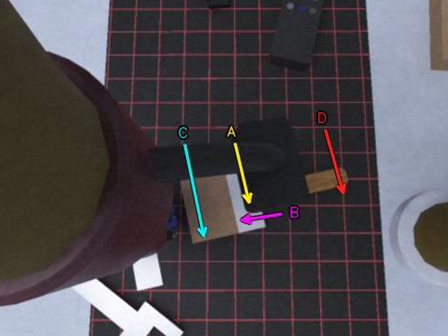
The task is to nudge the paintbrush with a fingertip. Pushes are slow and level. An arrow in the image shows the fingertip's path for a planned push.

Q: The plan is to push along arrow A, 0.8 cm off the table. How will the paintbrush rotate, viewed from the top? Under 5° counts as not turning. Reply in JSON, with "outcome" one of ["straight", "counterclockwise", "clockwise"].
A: {"outcome": "straight"}
